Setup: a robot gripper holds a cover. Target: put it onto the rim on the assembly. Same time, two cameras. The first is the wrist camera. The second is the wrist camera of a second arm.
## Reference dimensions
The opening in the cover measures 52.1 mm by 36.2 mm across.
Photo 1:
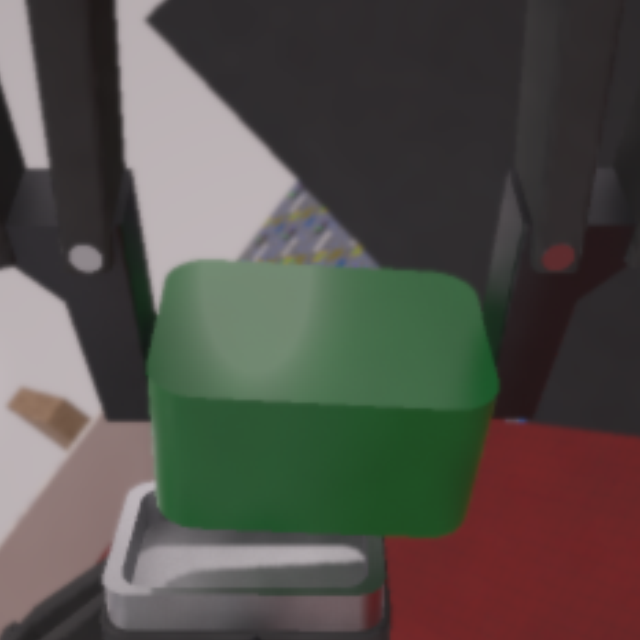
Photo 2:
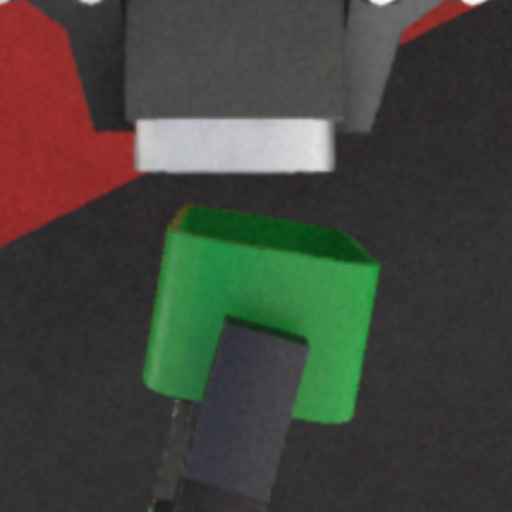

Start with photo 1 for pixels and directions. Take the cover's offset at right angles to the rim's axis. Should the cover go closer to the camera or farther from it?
Closer

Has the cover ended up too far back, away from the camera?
Yes

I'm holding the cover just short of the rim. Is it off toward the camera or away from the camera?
It's off away from the camera.

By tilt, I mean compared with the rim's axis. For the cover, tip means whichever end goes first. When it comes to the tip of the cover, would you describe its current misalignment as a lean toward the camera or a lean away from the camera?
Away

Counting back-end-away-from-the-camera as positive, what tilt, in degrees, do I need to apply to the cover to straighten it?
10 degrees

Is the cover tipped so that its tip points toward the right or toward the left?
Its tip points toward the left.

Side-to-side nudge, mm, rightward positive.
-12.3 mm

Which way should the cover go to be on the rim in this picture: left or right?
left
